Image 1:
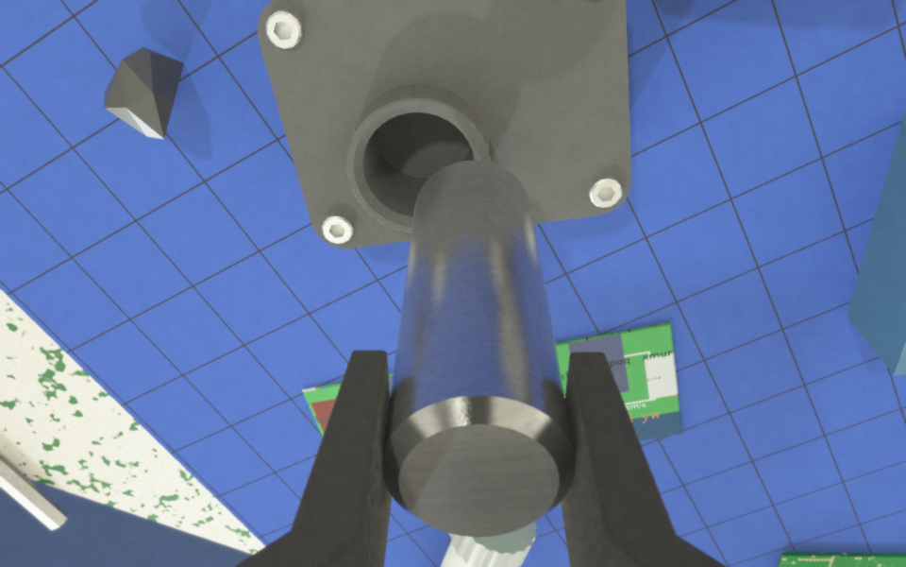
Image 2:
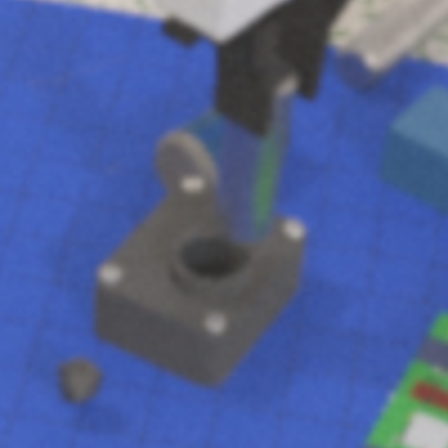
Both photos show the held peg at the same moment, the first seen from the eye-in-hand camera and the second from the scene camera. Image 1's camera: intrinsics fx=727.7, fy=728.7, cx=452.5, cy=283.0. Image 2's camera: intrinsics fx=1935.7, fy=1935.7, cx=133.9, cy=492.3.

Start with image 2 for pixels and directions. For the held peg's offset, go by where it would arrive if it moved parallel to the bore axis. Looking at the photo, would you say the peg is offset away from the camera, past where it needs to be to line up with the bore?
Yes
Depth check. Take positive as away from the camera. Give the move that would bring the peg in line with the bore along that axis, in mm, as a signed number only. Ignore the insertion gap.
-6
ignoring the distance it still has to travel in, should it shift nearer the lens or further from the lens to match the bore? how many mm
nearer the lens, 6 mm
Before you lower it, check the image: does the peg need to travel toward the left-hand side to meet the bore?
Yes
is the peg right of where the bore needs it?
yes
